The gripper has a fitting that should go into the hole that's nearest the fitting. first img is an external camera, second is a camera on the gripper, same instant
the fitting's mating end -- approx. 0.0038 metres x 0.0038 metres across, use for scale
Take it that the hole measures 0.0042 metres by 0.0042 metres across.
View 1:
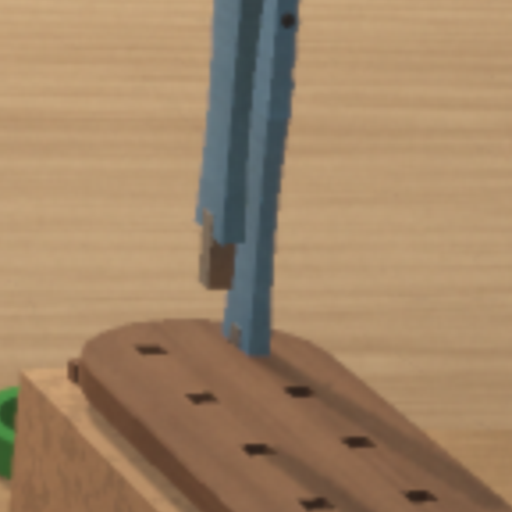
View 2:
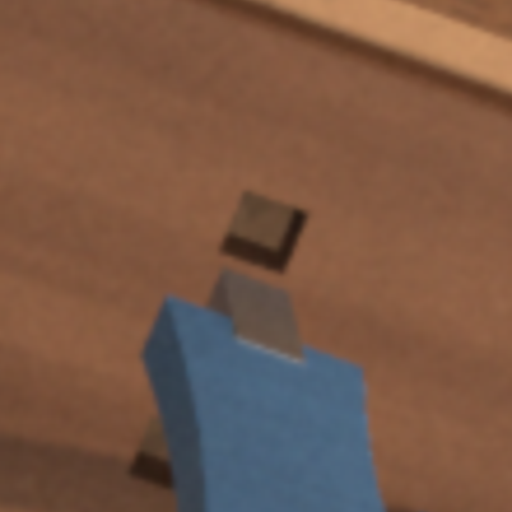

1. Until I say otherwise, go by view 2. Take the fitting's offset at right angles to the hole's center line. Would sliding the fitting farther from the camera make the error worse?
No

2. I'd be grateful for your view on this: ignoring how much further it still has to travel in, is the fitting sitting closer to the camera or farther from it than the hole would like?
closer

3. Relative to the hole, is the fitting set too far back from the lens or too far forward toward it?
Too far forward toward the lens, 2.0 mm.

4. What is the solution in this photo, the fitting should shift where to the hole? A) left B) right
B
